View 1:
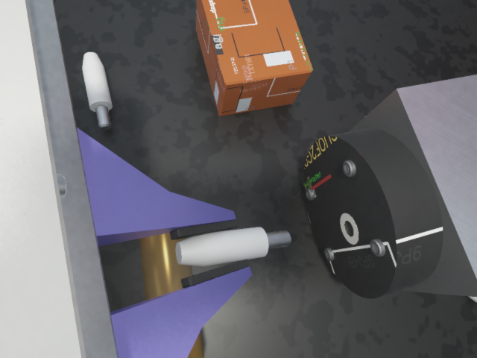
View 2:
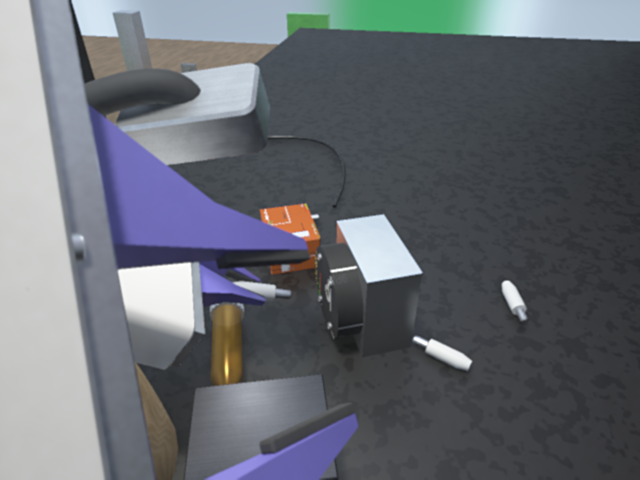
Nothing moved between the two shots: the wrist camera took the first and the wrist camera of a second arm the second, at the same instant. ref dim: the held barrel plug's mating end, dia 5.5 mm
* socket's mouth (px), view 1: [349, 228]

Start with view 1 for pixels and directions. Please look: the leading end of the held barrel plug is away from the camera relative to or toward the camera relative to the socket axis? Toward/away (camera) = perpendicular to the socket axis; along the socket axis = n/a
toward

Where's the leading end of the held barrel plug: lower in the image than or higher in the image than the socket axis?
higher
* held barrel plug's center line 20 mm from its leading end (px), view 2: [259, 291]
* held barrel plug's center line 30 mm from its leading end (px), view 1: [207, 249]
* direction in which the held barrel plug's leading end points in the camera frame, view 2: [0.95, 0.14, 0.28]

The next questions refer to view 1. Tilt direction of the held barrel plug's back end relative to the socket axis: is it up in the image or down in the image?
up
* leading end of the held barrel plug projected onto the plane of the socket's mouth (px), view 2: [326, 288]
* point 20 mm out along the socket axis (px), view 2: [297, 298]
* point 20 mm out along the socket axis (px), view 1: [298, 242]
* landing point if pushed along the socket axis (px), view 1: [349, 221]

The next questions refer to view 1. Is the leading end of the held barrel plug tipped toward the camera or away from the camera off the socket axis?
away
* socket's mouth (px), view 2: [327, 293]
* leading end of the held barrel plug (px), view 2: [290, 295]
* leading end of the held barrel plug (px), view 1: [288, 238]

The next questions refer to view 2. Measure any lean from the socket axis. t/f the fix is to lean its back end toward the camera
false

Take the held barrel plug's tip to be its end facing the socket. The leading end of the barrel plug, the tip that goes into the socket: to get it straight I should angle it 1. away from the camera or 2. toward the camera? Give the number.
2

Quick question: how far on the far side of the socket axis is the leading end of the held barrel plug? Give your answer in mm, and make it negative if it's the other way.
+0.4
